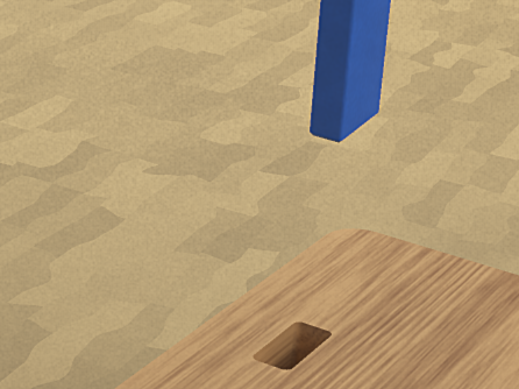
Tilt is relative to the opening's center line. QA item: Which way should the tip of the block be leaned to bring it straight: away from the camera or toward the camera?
The tip should be leaned 3° toward the camera.
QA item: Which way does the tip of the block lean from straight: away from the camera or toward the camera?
The tip leans 3° away from the camera.
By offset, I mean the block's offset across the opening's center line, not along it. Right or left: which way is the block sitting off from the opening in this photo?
right
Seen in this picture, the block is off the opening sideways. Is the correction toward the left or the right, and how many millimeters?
Toward the left, 5 mm
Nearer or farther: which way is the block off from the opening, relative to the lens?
Farther
